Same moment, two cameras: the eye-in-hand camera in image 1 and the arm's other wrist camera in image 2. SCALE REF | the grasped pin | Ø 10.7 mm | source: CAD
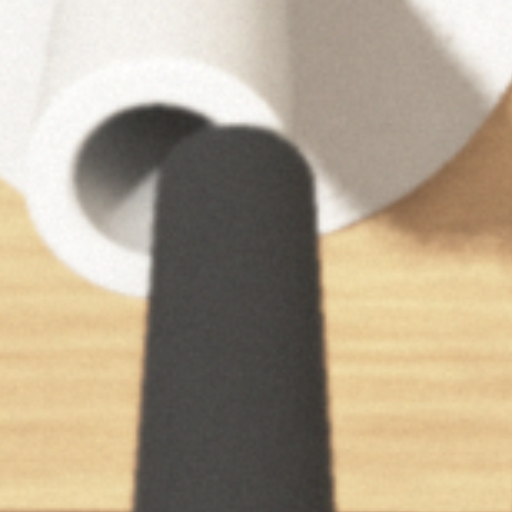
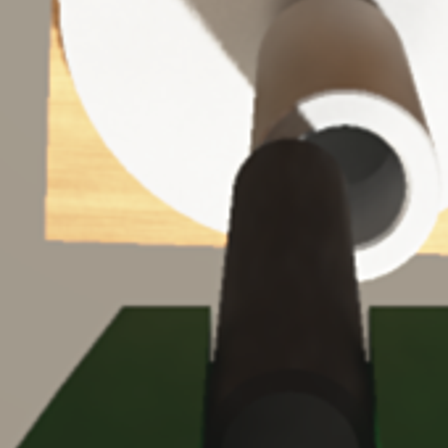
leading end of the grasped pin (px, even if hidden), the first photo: (236, 188)
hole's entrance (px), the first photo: (160, 185)
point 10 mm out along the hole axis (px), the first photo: (154, 260)
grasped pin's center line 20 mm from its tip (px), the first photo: (234, 350)
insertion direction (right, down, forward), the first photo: [0.00, -0.42, 0.91]
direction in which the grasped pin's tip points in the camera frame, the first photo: [0.00, -0.42, 0.91]
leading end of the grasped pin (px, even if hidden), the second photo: (289, 192)
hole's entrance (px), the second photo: (344, 186)
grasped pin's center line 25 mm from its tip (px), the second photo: (289, 269)
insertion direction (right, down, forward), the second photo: [0.00, -0.08, 1.00]
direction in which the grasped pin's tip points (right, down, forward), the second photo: [0.00, -0.08, 1.00]
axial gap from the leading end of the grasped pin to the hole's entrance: 1.2 mm
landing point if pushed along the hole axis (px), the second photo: (289, 189)
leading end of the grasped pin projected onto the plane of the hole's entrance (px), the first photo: (236, 179)
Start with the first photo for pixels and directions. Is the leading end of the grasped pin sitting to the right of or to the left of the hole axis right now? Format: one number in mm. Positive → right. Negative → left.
5.0
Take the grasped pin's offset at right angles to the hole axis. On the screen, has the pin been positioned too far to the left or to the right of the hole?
It has been positioned too far to the right.
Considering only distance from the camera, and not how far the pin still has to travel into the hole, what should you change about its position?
Move it farther from the camera
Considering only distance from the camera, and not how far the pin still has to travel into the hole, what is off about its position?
It is too close to the camera
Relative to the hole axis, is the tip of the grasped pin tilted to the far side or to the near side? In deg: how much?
0°
